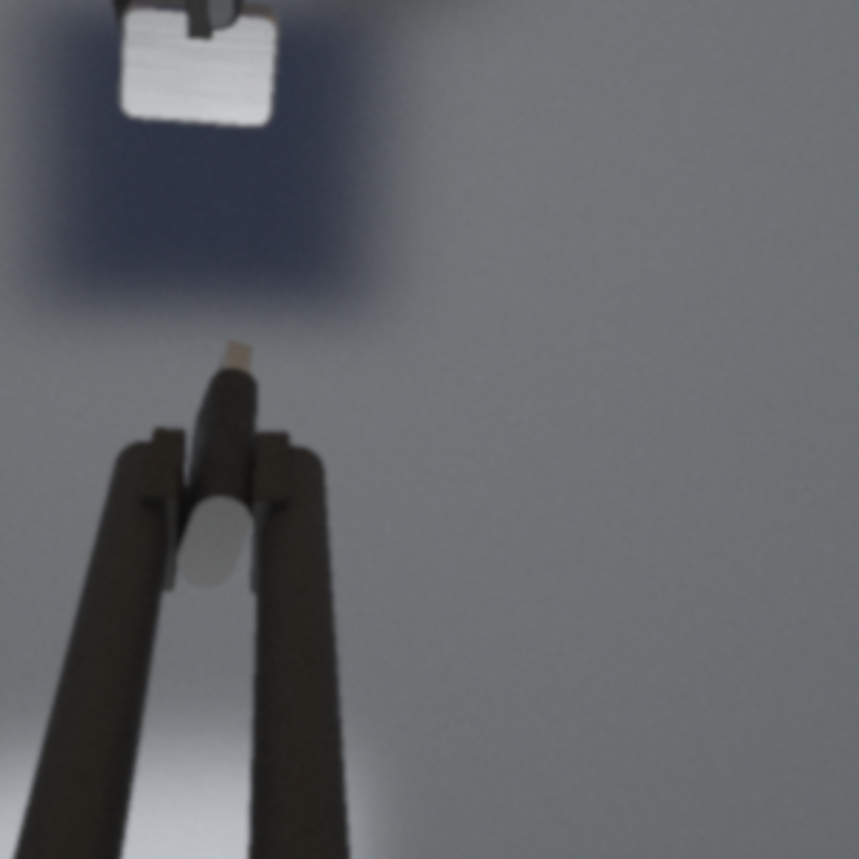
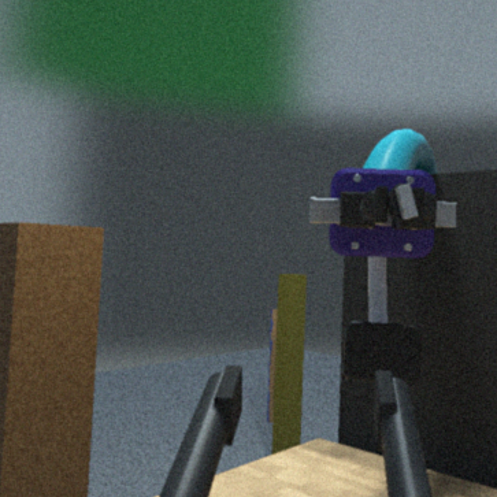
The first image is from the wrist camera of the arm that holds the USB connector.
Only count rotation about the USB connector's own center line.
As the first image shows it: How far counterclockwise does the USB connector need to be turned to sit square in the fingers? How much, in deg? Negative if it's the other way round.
16
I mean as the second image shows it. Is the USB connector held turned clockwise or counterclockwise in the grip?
Counterclockwise
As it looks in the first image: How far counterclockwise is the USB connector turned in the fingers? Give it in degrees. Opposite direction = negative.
-16
